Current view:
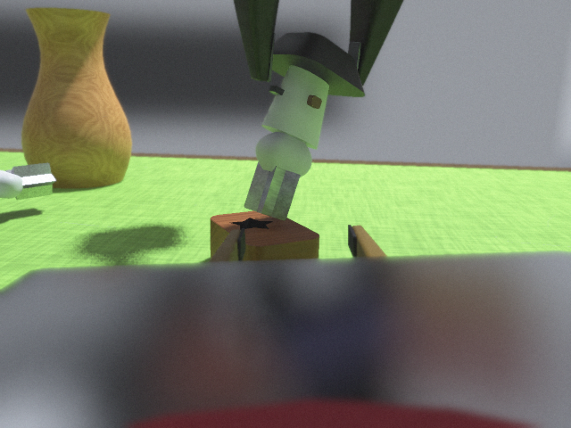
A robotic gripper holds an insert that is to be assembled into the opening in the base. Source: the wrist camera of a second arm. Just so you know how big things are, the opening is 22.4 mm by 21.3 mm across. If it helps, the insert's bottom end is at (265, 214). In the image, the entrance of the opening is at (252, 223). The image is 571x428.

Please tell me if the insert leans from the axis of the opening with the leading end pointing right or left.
Left
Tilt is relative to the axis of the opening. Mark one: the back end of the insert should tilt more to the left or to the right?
left
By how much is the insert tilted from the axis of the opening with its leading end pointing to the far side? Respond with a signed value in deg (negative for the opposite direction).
-13.7
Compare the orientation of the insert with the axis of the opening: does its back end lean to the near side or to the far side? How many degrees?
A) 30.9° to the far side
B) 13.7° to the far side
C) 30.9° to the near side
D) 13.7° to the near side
B
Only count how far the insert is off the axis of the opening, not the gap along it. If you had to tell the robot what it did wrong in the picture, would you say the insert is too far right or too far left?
I'd say it's too far right.
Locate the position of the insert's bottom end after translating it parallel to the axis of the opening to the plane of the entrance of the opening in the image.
(265, 222)
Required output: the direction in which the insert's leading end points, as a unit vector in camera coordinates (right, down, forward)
[-0.31, 0.95, 0.00]
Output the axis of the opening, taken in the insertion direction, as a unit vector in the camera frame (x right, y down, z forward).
[-0.02, 0.97, 0.25]
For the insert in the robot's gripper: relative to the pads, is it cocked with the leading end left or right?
Left
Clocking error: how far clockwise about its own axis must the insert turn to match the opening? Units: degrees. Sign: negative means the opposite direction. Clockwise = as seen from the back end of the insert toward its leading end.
+14.7
